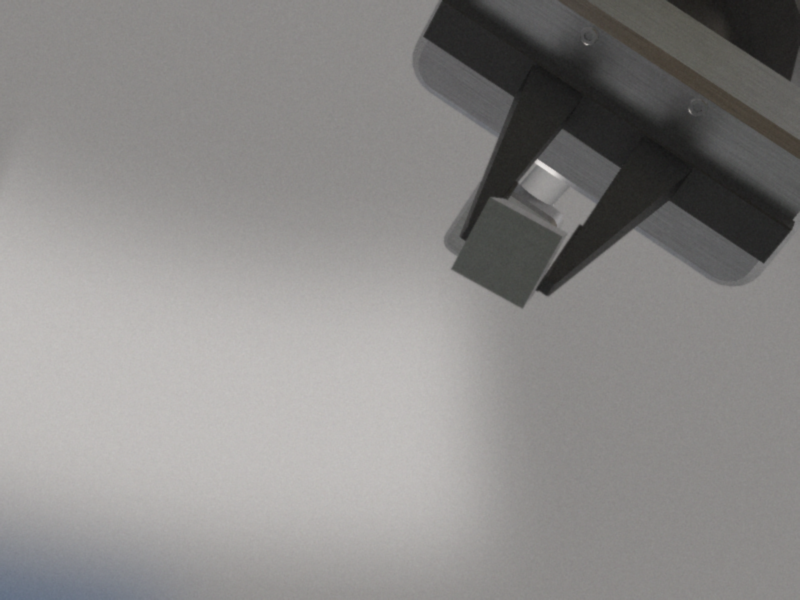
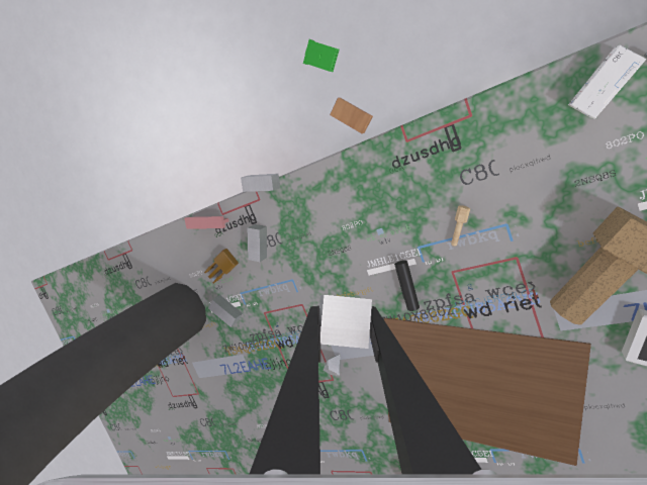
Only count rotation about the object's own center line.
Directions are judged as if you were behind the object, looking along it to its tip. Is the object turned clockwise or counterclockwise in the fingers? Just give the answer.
clockwise
